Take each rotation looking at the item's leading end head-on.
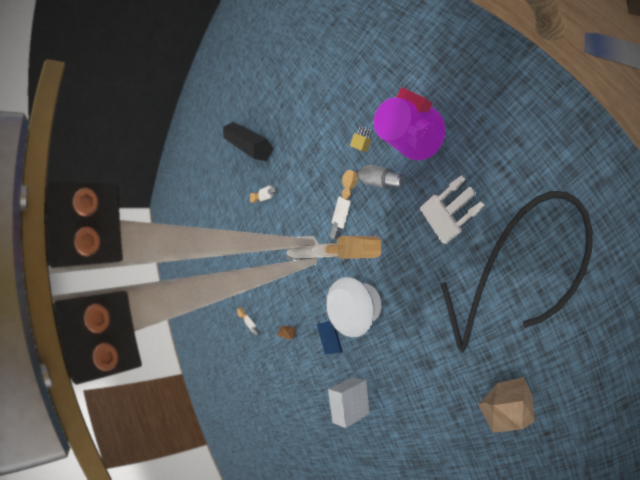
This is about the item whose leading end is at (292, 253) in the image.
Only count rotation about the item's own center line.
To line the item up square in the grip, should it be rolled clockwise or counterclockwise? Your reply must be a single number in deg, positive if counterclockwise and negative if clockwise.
-7
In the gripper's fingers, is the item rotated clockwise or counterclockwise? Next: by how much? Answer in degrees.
Counterclockwise, 7 degrees
